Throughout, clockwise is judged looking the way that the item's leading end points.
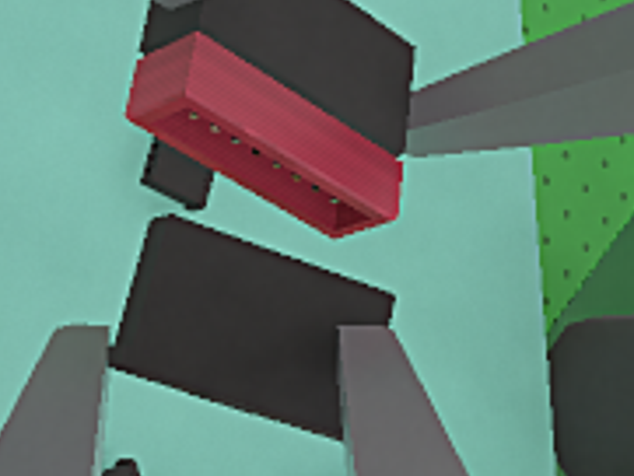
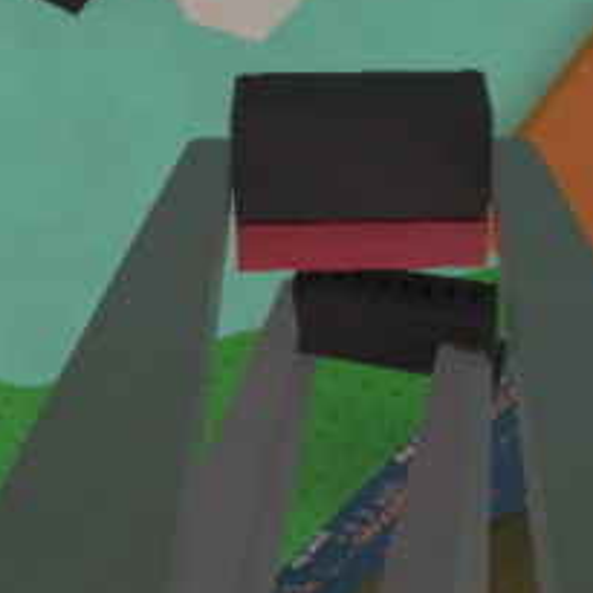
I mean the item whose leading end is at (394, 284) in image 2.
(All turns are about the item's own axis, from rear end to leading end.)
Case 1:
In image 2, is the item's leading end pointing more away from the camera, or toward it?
toward
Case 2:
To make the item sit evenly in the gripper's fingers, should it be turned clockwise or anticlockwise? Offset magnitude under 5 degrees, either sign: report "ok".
anticlockwise
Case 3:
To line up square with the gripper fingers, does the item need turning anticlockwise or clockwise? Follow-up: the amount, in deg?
25 degrees anticlockwise
